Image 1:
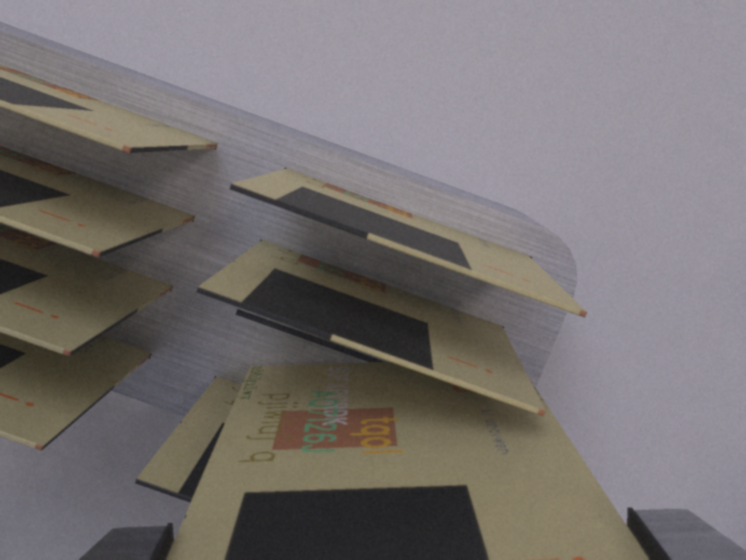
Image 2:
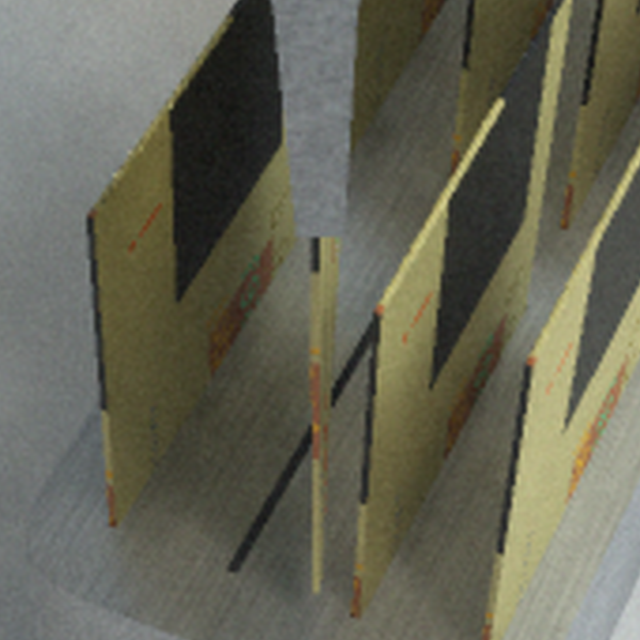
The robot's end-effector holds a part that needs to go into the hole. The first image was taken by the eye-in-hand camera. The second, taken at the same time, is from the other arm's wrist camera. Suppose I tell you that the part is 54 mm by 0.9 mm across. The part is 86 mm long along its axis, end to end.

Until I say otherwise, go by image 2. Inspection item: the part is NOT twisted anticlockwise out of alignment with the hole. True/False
False
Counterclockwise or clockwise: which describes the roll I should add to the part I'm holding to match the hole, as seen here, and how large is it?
Clockwise, 21°.
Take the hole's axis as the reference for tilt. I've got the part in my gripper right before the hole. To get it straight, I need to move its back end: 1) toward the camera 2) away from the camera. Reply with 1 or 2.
2
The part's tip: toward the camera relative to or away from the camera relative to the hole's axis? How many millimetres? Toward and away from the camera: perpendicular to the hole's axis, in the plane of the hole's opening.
toward, 5.9 mm
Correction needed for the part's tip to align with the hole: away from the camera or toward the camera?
away
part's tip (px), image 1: [383, 363]
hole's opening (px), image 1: [356, 354]
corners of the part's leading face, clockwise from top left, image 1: [256, 365], [509, 357], [509, 361], [257, 369]
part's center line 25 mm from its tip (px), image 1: [388, 408]
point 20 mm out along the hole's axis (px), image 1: [350, 383]
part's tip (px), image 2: [327, 404]
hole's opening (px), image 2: [324, 411]
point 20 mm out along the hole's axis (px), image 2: [329, 300]
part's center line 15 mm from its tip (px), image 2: [327, 324]
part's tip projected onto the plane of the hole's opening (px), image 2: [325, 448]
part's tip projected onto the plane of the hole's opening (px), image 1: [384, 352]
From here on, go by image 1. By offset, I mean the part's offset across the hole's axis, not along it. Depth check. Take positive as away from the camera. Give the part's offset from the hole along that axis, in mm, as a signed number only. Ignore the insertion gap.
-1.4
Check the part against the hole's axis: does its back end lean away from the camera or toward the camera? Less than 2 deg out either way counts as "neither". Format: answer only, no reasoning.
neither
